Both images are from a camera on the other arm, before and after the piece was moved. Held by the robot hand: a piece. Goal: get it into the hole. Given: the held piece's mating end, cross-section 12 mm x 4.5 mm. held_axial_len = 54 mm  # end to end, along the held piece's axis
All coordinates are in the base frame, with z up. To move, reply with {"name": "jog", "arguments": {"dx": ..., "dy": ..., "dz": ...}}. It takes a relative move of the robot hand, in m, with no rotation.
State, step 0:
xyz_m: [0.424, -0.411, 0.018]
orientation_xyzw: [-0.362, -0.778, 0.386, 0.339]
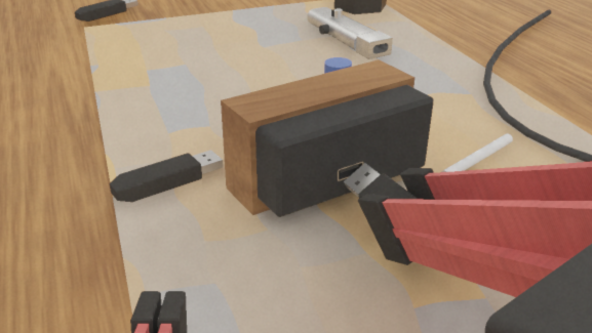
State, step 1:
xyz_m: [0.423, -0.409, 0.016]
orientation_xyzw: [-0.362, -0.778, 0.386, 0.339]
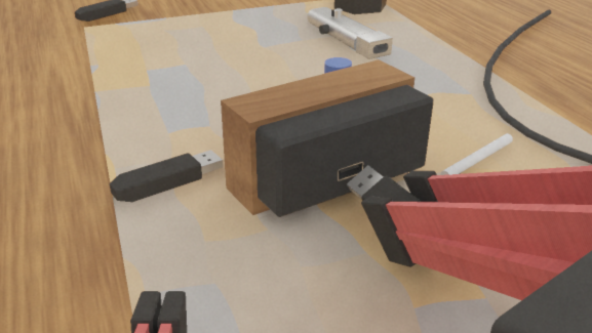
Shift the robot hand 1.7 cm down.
{"name": "jog", "arguments": {"dx": 0.000, "dy": 0.000, "dz": -0.017}}

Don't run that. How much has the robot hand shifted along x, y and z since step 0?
[-0.001, 0.002, -0.002]
